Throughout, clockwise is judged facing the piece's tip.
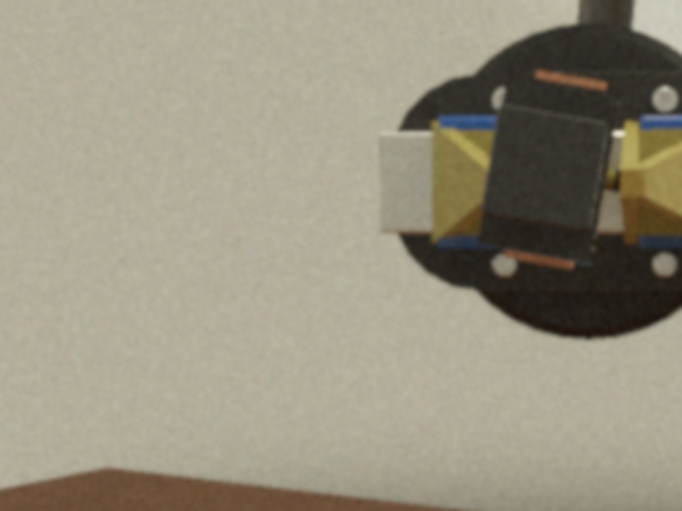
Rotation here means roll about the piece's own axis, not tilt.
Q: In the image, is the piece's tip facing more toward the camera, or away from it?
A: Toward
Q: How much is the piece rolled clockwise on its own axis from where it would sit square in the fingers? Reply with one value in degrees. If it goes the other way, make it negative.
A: 10
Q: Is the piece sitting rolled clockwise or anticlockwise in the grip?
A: Clockwise
